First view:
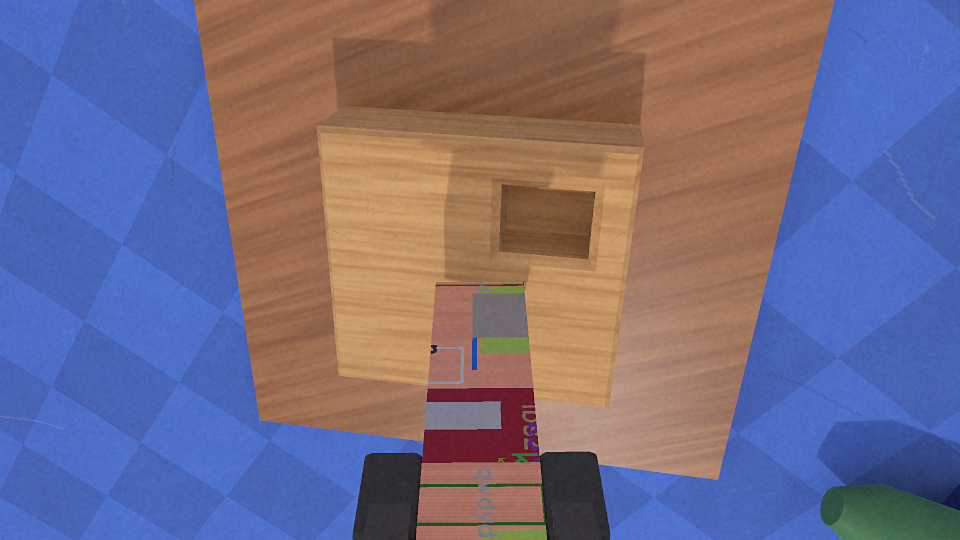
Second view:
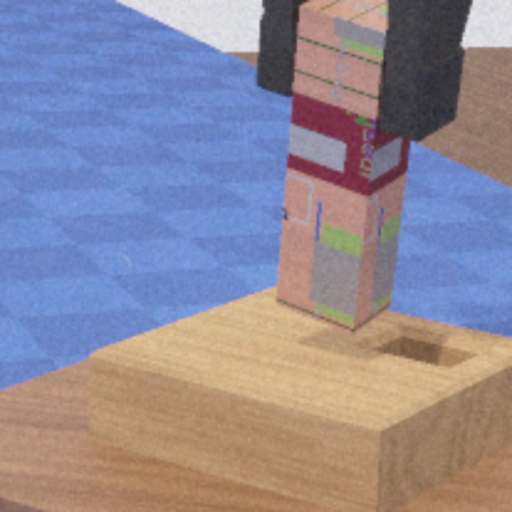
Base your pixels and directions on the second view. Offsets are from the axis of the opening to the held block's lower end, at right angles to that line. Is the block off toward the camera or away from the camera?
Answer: toward the camera

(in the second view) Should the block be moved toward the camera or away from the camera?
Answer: away from the camera

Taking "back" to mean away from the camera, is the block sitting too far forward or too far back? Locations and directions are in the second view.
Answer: too far forward

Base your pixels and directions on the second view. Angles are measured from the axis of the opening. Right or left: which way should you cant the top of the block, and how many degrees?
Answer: Left, 3 degrees

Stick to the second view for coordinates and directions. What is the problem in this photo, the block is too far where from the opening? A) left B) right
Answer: A

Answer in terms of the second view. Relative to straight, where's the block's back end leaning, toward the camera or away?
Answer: It's leaning toward the camera.

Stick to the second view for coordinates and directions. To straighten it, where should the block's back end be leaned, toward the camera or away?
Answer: It should be leaned away from the camera.

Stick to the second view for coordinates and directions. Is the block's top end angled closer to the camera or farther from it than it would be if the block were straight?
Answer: It's angled closer to the camera.
